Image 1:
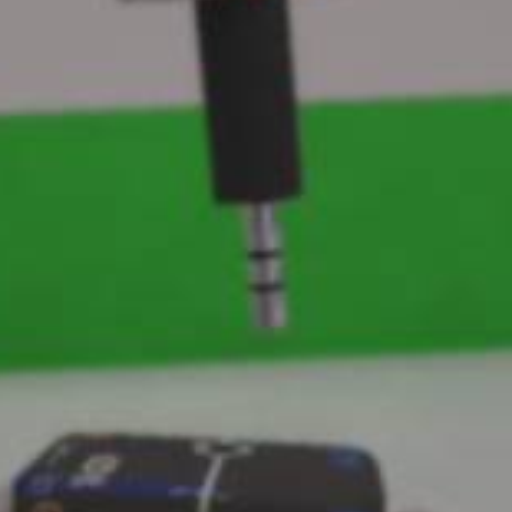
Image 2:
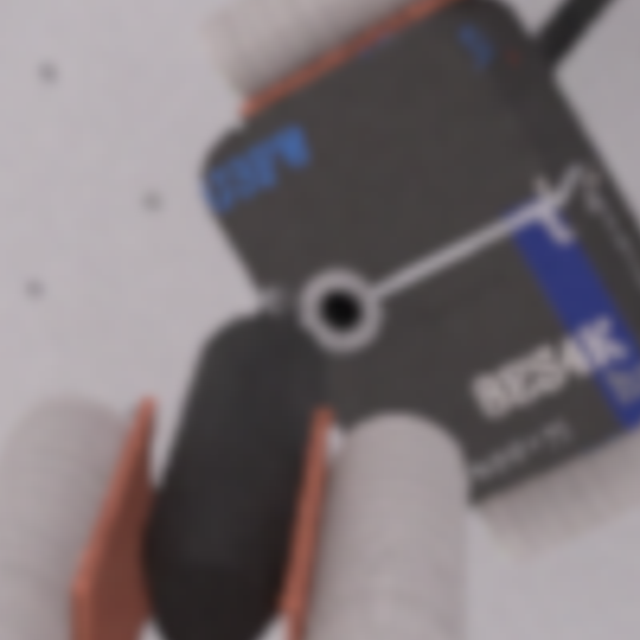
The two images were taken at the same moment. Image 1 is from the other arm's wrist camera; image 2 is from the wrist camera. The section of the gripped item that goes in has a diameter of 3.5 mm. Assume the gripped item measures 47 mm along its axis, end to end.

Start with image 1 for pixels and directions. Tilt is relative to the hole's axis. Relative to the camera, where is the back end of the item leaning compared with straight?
Toward the camera

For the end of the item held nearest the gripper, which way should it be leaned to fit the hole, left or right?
right

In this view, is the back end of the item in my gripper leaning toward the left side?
Yes

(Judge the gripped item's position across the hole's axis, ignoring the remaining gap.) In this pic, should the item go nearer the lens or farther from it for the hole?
Farther

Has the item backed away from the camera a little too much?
No

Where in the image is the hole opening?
(223, 448)

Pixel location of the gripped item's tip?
(269, 327)

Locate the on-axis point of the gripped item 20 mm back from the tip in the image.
(253, 139)

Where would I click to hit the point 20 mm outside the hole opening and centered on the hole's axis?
(230, 267)

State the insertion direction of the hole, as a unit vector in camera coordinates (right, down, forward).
[-0.04, 0.99, 0.11]

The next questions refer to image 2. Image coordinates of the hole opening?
(340, 310)

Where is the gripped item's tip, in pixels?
(281, 306)

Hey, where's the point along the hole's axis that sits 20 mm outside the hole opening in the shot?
(273, 397)

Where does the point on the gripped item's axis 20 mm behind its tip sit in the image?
(256, 413)

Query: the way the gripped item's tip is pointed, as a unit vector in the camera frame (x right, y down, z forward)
[0.09, -0.24, 0.97]

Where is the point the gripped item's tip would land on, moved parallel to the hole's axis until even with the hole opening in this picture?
(327, 252)

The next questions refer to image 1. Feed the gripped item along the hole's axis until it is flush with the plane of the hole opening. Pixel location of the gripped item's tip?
(264, 454)

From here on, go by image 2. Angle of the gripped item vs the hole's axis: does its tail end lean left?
no

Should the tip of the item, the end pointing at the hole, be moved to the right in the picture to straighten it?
Yes
